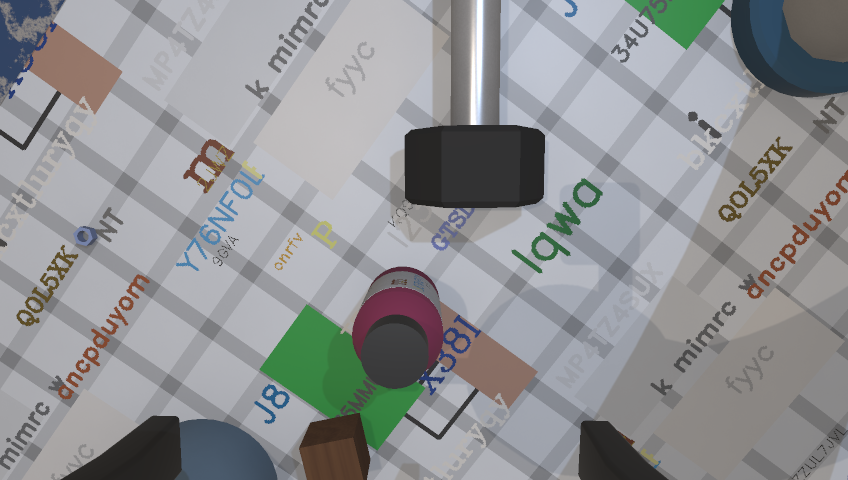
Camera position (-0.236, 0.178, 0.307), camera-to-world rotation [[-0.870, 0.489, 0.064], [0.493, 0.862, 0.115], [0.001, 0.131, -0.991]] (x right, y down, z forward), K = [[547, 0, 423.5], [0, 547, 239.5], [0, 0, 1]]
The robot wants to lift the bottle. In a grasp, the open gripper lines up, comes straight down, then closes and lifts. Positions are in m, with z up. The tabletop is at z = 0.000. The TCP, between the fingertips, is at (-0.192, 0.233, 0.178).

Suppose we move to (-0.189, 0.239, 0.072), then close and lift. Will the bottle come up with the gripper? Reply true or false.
true

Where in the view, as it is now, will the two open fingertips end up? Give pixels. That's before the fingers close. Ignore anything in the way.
(287, 339) and (512, 342)

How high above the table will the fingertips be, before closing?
0.072 m

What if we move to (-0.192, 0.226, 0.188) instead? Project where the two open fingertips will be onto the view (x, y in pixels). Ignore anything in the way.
(145, 442) and (578, 447)
